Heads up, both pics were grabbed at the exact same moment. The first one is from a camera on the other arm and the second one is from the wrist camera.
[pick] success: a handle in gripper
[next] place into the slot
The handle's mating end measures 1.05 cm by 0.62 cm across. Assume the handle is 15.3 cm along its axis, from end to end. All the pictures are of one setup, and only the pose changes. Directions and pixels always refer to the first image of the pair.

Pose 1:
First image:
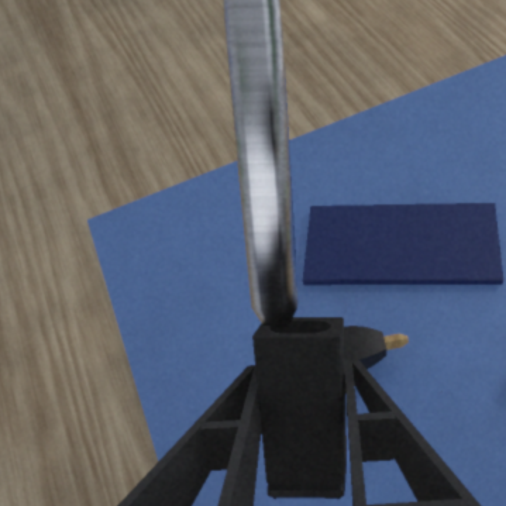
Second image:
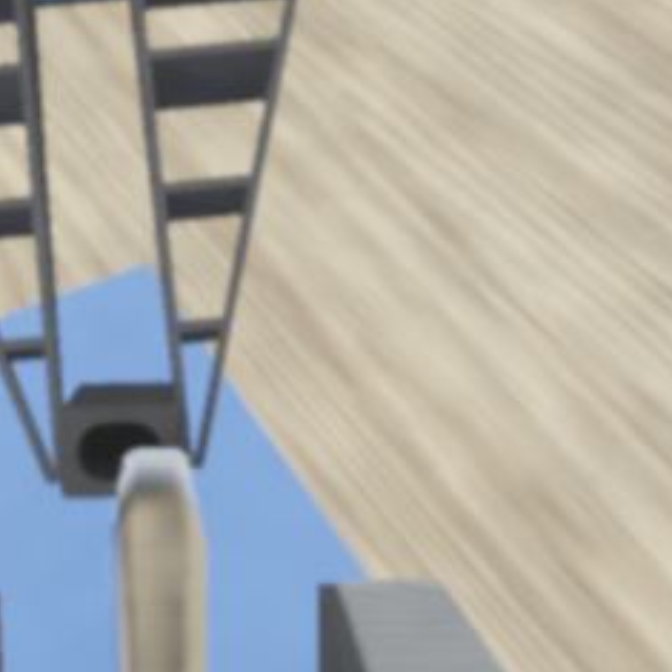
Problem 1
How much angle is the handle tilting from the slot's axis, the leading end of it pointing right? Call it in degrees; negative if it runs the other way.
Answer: 0
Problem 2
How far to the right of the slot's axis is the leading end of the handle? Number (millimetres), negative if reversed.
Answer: -5.2
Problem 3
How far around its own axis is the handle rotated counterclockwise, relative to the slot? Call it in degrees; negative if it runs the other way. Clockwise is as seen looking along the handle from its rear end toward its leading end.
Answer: 0

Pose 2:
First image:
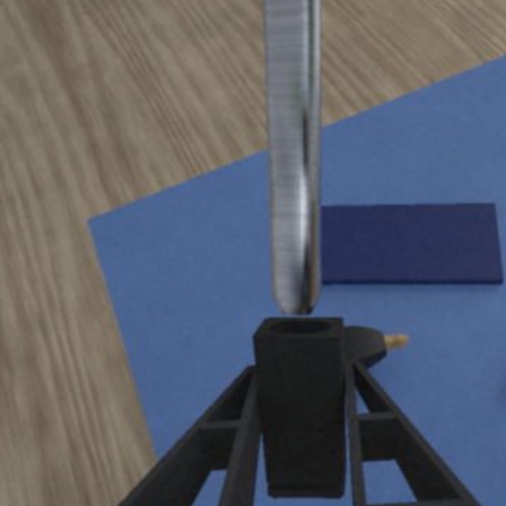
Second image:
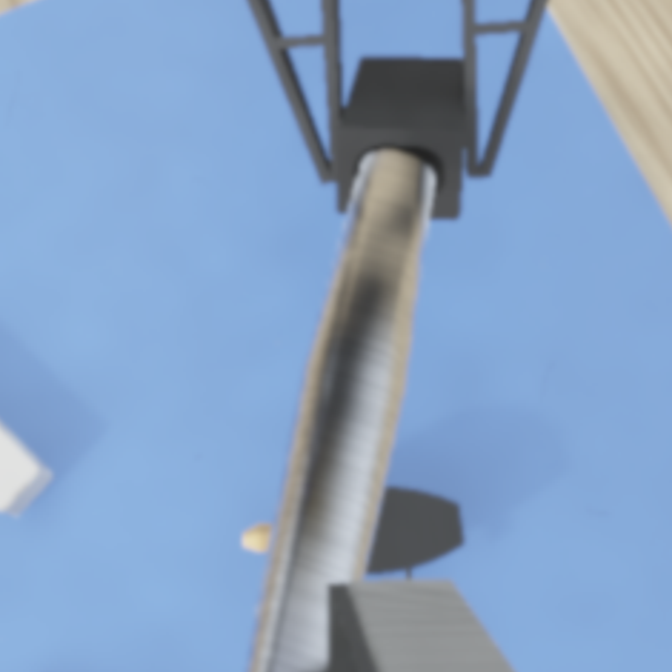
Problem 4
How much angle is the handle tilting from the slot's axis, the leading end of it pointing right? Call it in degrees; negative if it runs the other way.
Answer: -2
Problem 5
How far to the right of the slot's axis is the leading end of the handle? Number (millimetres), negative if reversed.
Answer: -0.6
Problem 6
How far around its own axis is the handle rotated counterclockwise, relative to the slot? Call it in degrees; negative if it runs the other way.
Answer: -15

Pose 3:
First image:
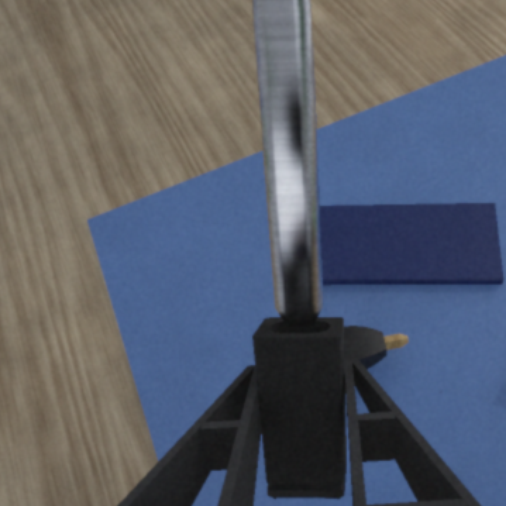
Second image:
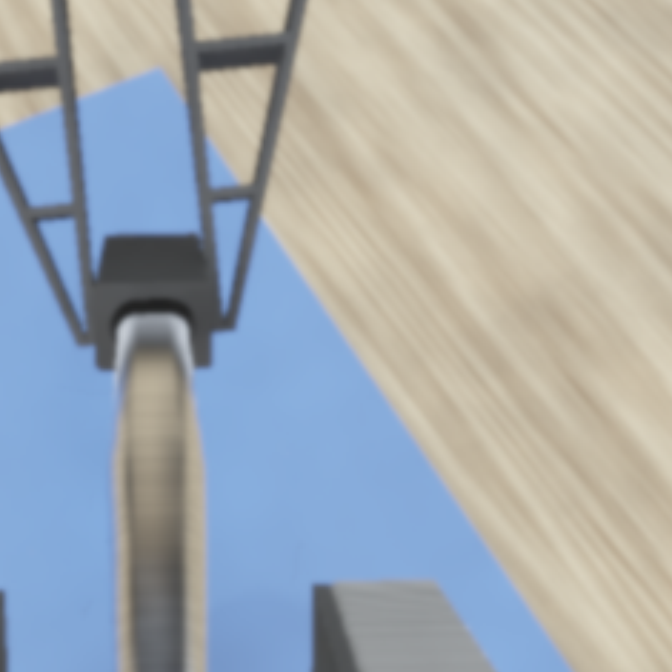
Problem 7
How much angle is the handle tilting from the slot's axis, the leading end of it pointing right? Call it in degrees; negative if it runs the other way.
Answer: 0
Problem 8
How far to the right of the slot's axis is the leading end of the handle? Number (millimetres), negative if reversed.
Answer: 0.0
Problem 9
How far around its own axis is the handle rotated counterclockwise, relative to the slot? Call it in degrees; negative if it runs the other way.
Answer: 0

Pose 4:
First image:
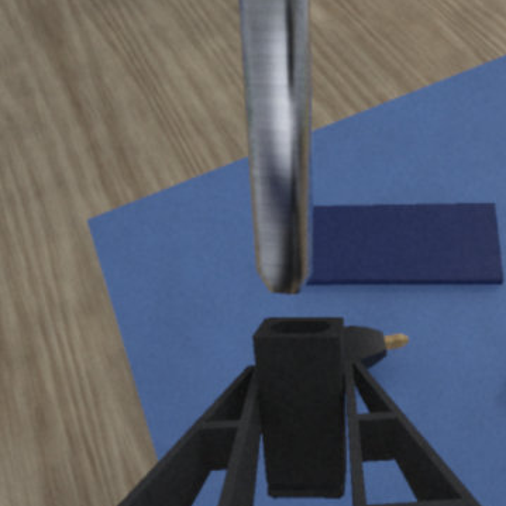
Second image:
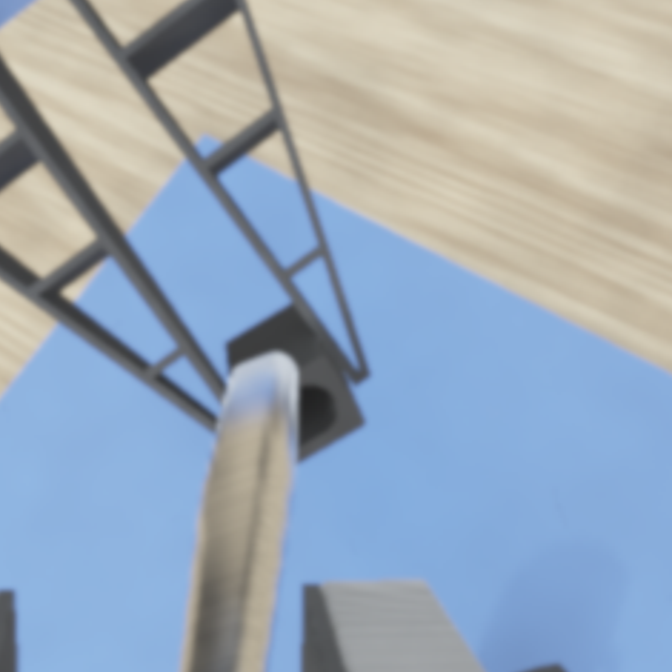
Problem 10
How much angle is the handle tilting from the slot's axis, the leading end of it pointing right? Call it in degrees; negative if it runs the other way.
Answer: -2
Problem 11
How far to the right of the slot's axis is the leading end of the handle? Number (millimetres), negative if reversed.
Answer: -2.5
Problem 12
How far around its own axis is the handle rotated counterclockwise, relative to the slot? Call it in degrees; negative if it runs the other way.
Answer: -9
